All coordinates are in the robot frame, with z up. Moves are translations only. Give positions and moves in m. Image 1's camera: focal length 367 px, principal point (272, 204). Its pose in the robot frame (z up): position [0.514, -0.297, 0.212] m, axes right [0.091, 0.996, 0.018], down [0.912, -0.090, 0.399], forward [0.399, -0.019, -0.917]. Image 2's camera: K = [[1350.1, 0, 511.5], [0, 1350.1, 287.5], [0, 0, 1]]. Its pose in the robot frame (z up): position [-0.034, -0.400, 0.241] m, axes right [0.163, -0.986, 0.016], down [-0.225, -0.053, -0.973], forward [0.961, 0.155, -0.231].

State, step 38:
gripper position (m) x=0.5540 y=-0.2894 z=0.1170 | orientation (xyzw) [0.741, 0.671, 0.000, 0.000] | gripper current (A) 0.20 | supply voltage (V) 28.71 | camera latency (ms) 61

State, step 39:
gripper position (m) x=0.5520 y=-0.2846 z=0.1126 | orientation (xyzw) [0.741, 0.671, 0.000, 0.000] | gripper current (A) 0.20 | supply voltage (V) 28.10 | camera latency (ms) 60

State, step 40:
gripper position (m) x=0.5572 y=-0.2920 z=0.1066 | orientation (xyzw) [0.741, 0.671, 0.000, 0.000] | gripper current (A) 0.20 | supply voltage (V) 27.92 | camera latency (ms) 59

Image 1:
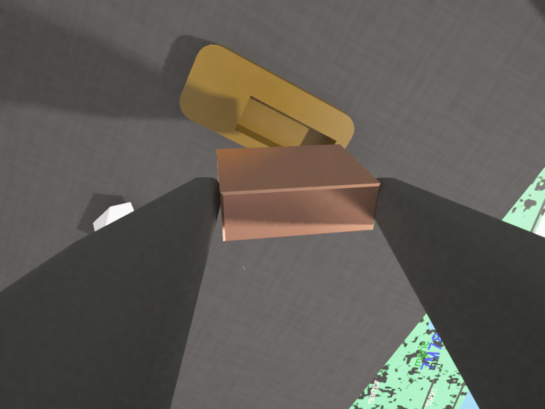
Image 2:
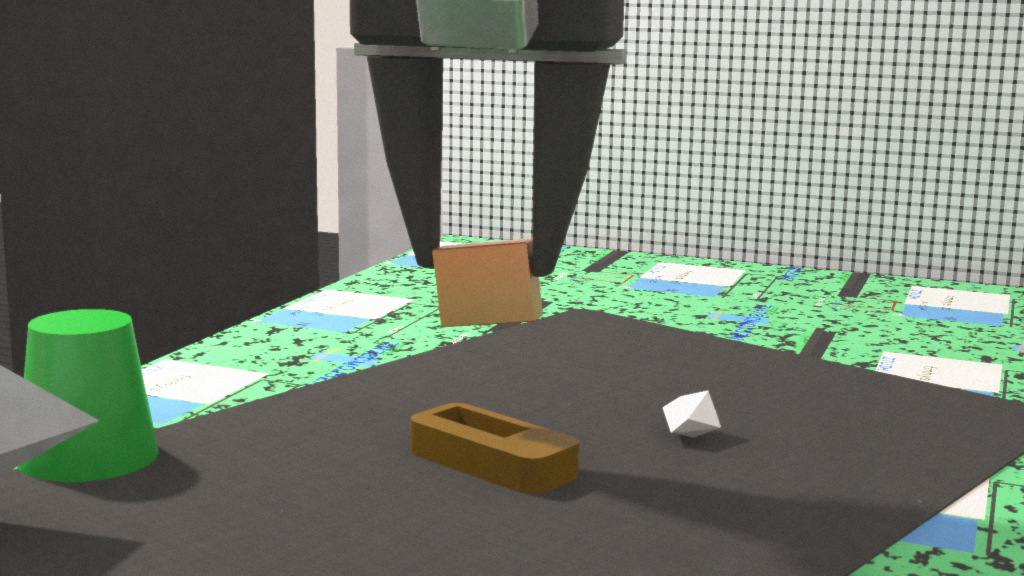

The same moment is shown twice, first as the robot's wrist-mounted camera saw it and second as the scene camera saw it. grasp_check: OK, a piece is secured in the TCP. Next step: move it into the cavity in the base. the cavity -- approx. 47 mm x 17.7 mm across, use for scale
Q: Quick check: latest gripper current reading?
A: 0.20 A
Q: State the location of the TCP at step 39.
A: x=0.5520 y=-0.2846 z=0.1126
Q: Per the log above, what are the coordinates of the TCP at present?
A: x=0.5572 y=-0.2920 z=0.1066
